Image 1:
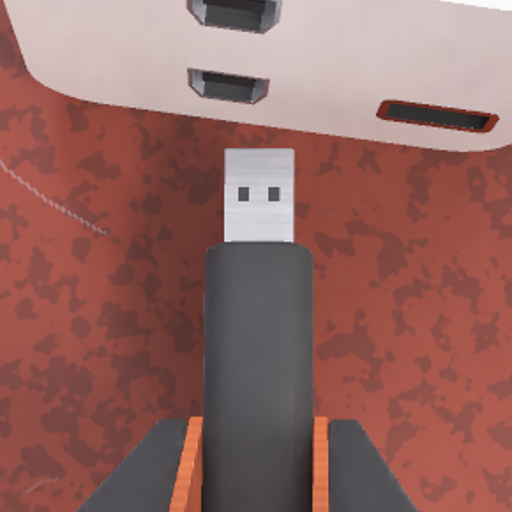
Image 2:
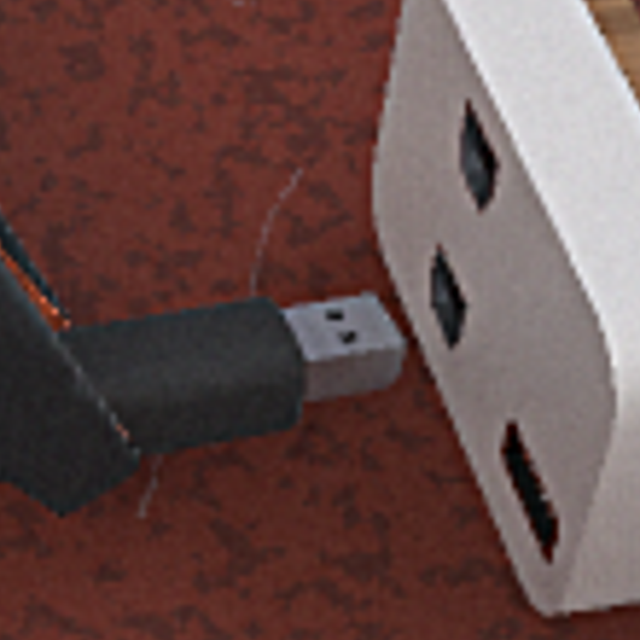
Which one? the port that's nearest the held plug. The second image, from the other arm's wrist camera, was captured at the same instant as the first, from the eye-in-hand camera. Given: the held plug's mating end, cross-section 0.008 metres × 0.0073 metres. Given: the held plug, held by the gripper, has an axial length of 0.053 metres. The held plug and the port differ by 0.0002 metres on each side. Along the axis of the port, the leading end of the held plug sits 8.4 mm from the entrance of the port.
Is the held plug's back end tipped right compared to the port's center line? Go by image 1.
Yes
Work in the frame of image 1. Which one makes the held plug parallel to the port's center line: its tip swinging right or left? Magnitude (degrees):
Right, 6°
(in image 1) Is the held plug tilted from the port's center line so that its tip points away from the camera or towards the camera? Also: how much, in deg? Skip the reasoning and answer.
Away, 4°
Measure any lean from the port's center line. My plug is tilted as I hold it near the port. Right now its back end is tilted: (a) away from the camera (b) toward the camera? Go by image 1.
b
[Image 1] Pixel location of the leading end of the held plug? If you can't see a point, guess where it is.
(260, 159)
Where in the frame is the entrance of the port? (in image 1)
(227, 87)
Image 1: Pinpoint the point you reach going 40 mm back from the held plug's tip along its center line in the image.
(258, 491)
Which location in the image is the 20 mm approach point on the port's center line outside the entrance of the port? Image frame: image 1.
(209, 249)
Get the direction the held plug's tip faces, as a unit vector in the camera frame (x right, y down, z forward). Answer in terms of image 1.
[0.00, -0.99, 0.15]
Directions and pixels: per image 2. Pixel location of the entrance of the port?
(447, 300)
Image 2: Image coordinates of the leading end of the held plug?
(386, 343)
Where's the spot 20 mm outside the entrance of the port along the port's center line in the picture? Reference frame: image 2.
(266, 326)
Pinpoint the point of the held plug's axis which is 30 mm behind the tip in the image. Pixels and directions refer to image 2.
(118, 390)
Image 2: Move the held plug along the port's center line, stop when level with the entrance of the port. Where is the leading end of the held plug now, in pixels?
(462, 332)
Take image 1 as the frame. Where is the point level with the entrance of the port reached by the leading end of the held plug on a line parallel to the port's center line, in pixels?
(268, 91)
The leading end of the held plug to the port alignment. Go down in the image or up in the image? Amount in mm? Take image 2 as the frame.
Up, 4 mm
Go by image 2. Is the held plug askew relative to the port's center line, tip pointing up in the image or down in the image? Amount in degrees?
Up, 2°
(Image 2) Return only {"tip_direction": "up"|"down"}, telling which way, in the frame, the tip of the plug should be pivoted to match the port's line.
{"tip_direction": "down"}
